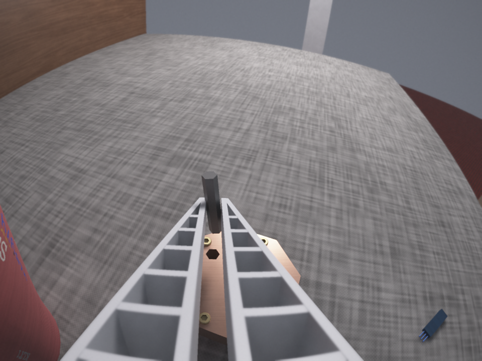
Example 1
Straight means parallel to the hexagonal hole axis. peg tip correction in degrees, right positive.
-6

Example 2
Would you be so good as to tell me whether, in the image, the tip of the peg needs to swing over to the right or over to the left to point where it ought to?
It needs to swing 6° over to the left.

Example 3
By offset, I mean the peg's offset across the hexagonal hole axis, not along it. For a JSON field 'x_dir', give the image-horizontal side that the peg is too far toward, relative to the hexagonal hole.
right

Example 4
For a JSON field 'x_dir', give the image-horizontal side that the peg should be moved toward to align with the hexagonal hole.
left

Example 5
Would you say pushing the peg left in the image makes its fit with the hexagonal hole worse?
No

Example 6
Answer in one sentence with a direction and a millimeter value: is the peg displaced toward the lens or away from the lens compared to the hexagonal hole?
It is displaced 3.5 mm away from the lens.

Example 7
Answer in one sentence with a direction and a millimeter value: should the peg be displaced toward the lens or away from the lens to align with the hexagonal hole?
It should be displaced 3.5 mm toward the lens.

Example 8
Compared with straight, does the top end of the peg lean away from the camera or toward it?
away

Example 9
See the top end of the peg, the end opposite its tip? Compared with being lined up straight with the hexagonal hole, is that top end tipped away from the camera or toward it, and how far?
Away from the camera, 6 degrees.

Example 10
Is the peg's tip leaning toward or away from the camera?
It's leaning toward the camera.
